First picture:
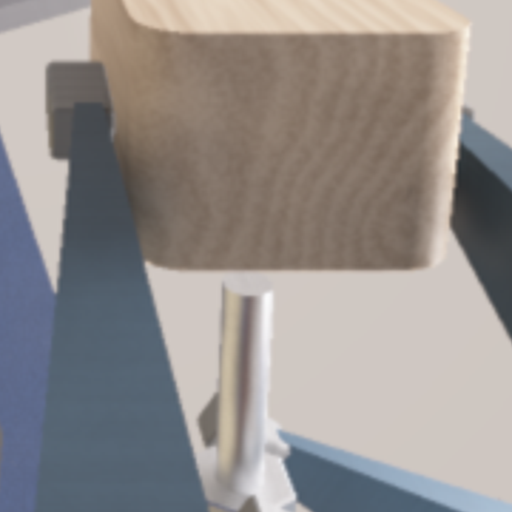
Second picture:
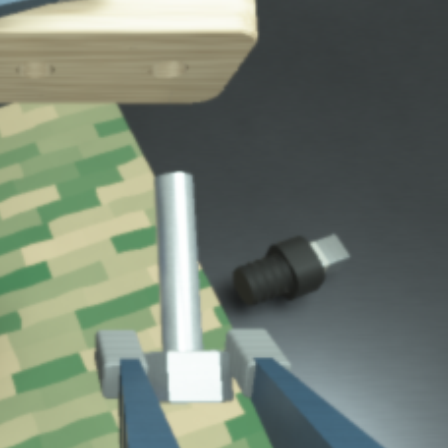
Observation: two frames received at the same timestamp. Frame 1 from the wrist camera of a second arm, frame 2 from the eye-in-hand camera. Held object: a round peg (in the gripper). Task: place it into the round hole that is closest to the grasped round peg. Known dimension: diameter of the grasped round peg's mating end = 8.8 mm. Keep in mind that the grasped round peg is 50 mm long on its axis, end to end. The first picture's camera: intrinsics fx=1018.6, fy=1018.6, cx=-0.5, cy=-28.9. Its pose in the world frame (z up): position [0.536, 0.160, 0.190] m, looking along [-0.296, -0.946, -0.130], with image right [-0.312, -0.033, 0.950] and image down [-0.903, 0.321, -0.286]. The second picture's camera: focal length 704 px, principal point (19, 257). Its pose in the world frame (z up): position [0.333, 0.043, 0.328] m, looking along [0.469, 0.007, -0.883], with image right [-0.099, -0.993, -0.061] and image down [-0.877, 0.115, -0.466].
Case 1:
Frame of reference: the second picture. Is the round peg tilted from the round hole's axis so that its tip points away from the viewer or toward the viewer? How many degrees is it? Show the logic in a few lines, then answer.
If it were straight, the round peg would be seen about 74° from end-on
It's seen about 74° from end-on
Its back end leans 74 - 74 = 0°
So: 0°
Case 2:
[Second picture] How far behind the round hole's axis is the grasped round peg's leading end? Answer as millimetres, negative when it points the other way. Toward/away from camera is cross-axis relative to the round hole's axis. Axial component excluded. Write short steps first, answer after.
The second picture: tip at (172, 178), round hole at (168, 69)
The first picture: tip at (247, 282), round hole at (219, 122)
Let g be the gap along the axis, d the offset away from the second picture's camera, and s the offset to the right in the second picture
s ≈ -0.1 mm
In the second picture it looks 24.1 mm out along the axis: 0.91 g + 0.41 d = 24.1
In the first picture it looks 6.2 mm across the axis (right is positive): -1.0 d = 6.2
Solving: g = 29.3 mm, d = -6.2 mm
So: -6.2
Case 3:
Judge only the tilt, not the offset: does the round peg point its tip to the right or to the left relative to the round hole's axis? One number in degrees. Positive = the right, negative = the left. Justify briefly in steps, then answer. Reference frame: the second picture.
Tip at (172, 178)
30 mm back along its center line: (180, 310)
If it were straight, that would be at (178, 310)
The difference has a component of 1.3 px to the right
At about 4.66 px/mm, that's 1.3 / 4.66 = 0.3 mm
Its back end leans asin(0.3 / 30) = 1° that way, so its tip points to the left
So: -1
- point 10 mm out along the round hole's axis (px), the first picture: (217, 177)
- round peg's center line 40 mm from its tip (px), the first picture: (238, 479)
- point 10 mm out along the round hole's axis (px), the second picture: (170, 108)
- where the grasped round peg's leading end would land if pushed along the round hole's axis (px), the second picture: (167, 58)
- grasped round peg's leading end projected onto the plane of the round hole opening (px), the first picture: (257, 125)
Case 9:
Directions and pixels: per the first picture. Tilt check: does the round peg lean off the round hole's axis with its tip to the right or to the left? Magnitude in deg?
left, 1°
